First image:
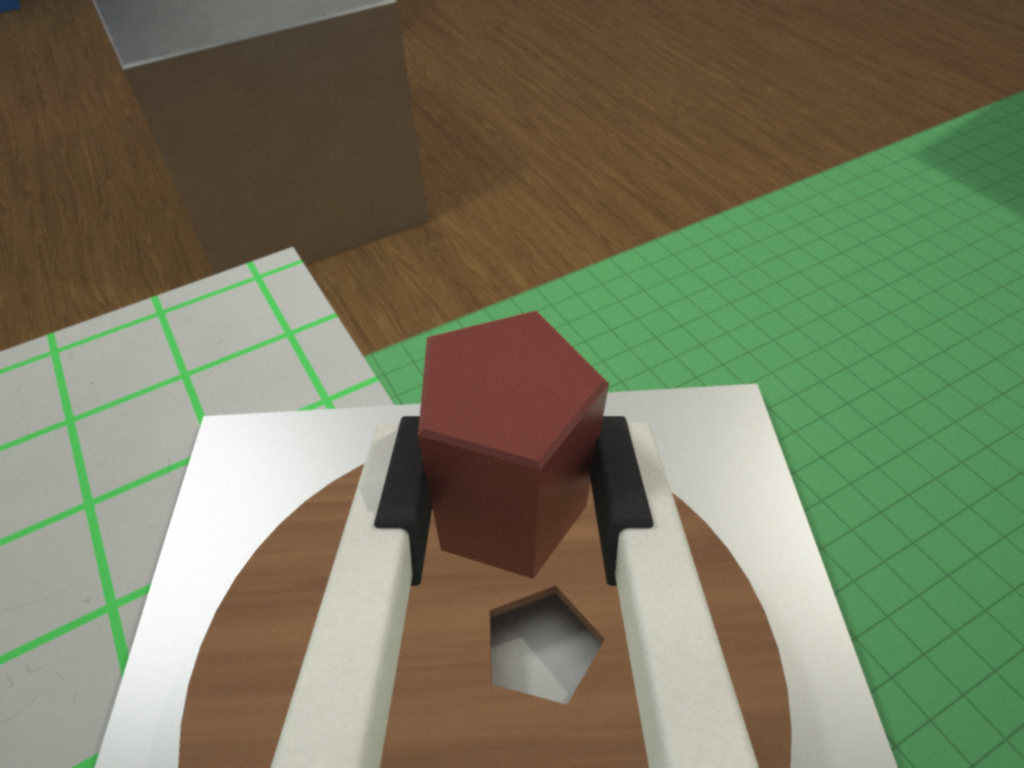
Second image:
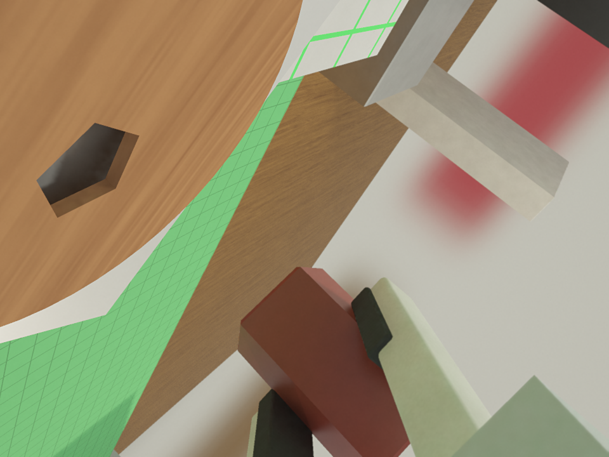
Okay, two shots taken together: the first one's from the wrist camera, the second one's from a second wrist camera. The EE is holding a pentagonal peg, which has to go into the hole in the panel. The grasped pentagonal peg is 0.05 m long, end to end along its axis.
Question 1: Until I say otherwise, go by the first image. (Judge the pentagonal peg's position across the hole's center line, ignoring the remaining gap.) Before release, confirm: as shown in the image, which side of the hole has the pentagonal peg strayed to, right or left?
Left

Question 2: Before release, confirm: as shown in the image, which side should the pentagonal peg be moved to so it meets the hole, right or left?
Right

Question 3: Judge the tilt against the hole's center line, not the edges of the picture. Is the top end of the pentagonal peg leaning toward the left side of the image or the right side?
Right side

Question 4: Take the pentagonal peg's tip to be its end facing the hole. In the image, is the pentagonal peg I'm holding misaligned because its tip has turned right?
No

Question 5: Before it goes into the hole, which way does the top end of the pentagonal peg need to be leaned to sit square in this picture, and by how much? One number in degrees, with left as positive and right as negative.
2°

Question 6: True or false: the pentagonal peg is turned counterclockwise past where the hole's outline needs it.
False

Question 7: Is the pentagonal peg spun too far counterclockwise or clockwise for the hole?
Clockwise

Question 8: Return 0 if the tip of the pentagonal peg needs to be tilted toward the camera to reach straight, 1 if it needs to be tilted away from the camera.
0

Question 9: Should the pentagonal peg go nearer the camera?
Yes

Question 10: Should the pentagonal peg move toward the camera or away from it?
toward
